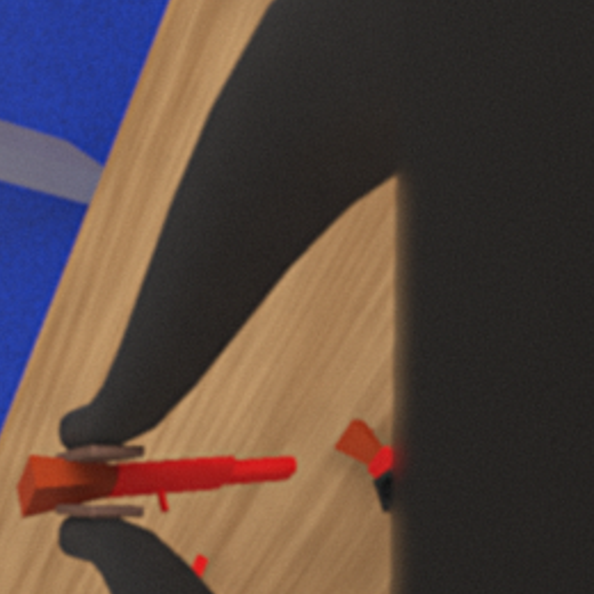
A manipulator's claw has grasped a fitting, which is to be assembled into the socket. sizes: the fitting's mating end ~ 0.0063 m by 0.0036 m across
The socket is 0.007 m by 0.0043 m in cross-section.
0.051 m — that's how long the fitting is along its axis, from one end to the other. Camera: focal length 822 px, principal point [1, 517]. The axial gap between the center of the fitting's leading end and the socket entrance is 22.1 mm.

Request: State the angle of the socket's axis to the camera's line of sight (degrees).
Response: 56°
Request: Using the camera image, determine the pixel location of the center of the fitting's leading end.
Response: [289, 468]
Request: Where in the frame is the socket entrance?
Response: [391, 487]
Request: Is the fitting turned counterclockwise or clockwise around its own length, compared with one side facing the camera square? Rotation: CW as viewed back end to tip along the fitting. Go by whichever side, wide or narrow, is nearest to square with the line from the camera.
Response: counterclockwise
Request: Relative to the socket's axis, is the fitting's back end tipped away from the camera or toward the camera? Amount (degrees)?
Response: toward, 4°
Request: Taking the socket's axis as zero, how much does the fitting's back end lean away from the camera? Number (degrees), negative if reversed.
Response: -4
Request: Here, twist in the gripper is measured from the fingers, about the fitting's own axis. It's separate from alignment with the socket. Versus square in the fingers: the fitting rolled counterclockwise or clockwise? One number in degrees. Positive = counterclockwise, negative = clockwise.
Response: 25
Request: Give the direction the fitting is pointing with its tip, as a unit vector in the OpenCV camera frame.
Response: [0.97, -0.08, 0.21]
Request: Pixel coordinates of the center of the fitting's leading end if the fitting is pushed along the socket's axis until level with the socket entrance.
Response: [395, 459]
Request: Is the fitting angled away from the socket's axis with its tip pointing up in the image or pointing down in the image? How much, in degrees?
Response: 0°
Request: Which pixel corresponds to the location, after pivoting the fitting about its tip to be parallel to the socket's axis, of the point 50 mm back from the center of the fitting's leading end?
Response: [30, 489]
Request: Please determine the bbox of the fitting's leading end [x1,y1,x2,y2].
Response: [280, 455, 297, 480]
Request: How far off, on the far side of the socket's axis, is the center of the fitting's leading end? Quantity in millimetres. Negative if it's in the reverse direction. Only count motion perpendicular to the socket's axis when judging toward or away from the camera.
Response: -2.0
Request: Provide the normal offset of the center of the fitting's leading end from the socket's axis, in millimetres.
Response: 5.7 mm
